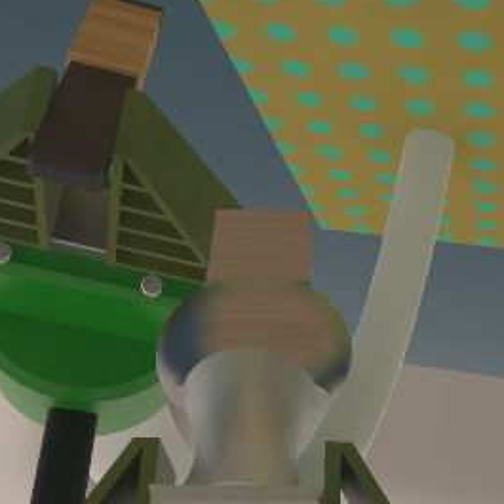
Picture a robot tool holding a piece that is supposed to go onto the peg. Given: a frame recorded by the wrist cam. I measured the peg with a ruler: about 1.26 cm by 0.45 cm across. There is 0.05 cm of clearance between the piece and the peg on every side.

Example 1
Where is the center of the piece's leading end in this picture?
(263, 230)

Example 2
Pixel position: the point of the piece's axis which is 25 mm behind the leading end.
(256, 321)

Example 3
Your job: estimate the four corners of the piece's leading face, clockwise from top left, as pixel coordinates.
(213, 208), (311, 208), (311, 250), (217, 250)

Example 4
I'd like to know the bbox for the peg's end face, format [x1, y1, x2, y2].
[31, 162, 96, 188]

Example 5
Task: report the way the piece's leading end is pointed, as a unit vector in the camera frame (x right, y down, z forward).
[0.02, -0.70, 0.71]

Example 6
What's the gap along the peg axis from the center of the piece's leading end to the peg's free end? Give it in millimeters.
0.2 mm

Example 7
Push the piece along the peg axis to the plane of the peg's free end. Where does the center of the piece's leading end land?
(263, 229)

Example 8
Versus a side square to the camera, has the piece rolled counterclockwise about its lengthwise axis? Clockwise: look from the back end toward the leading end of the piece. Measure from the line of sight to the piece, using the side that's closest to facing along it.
yes

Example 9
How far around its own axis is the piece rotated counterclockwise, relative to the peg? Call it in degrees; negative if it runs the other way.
16

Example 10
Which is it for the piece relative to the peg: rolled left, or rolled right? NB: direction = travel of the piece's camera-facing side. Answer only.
left

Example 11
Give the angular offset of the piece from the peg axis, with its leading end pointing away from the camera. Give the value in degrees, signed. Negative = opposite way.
0

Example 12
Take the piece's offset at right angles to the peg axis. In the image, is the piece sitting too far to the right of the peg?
Yes
